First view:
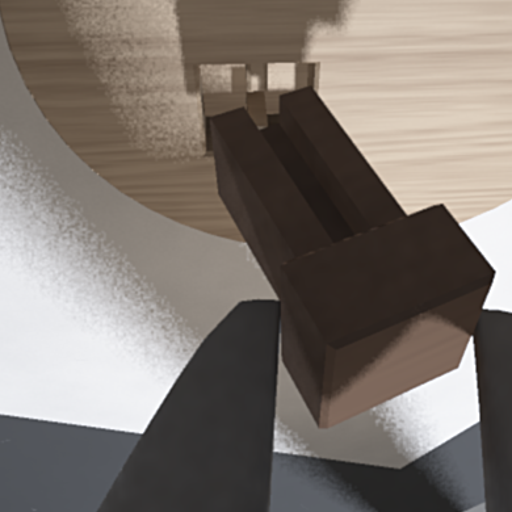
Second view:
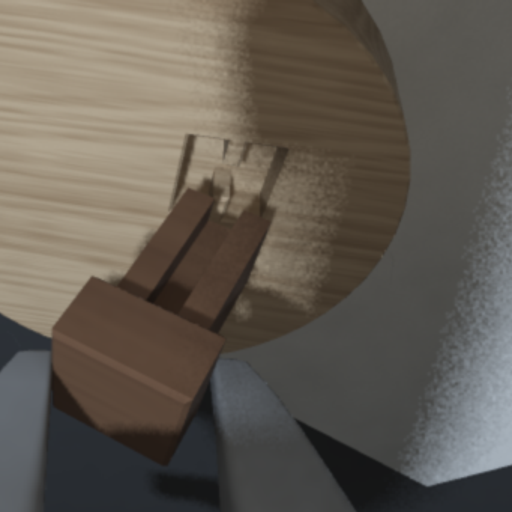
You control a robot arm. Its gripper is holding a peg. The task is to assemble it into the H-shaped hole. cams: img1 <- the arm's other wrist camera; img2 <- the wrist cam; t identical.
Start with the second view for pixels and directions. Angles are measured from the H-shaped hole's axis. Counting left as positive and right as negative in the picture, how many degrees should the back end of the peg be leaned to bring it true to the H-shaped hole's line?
-20.8°

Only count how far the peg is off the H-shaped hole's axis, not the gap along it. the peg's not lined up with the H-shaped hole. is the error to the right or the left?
to the left

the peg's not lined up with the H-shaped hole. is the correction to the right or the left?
to the right

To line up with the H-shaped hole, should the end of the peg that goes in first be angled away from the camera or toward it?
toward

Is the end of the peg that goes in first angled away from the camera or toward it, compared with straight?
away

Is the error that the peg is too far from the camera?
Yes

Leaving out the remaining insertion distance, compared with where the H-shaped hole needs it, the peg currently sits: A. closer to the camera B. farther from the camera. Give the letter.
B
